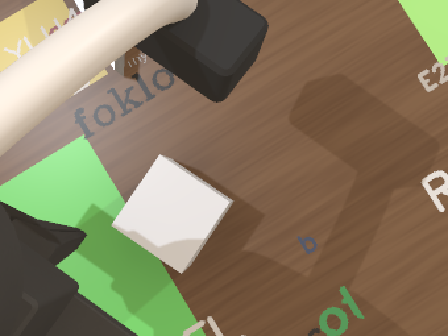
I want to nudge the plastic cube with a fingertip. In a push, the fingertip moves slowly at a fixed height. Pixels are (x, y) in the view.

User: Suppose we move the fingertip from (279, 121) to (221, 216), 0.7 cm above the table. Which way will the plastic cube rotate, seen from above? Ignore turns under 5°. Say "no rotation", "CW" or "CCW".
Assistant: CW
